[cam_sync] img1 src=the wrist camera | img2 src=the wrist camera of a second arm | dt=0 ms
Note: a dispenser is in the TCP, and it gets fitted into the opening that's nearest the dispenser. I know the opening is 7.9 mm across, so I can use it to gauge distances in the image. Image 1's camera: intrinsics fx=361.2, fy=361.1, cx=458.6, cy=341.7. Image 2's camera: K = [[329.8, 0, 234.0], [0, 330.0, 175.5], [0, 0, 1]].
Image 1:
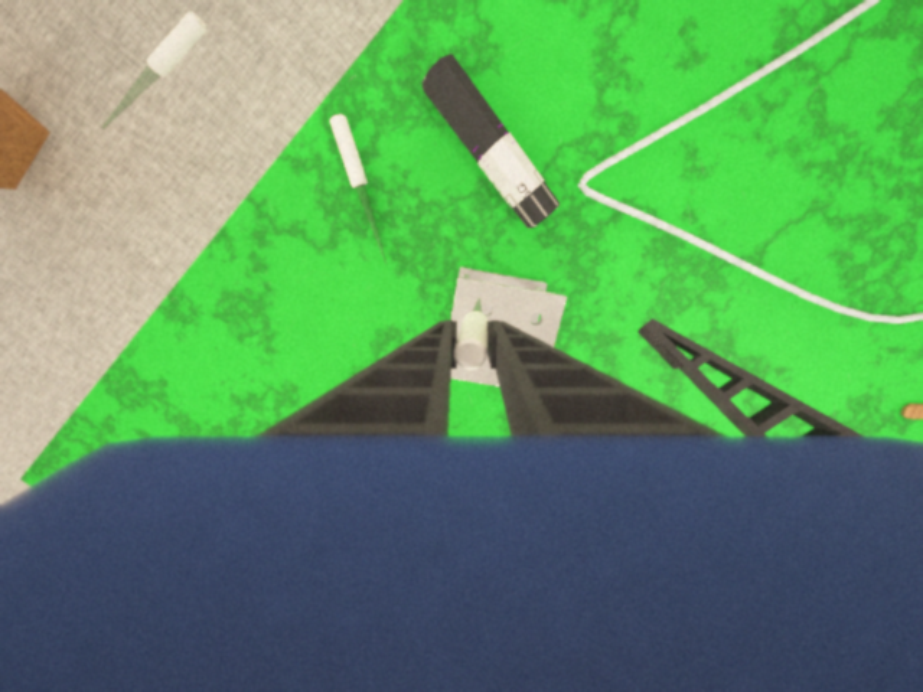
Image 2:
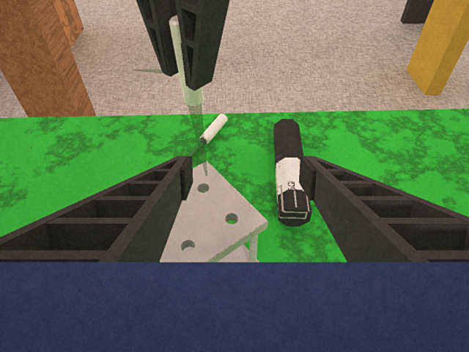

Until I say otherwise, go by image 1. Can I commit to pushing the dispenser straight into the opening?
Not yet. Swing the dispenser's back end 3 degrees right, pivoting on its leading end. Shift the dispenser 4.3 mm right and 7.2 mm down in the image. Then push it straight in.
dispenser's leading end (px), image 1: [479, 299]
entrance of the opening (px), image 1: [486, 310]
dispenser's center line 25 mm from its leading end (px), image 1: [477, 308]
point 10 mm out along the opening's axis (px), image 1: [487, 314]
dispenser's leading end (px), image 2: [206, 175]
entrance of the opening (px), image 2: [203, 188]
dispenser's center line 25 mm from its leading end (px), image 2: [201, 145]
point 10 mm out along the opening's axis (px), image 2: [201, 177]
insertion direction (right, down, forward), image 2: [0.01, 0.68, 0.73]
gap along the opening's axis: 3.0 mm
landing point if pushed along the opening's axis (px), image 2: [206, 178]
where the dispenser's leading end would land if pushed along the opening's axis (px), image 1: [479, 298]
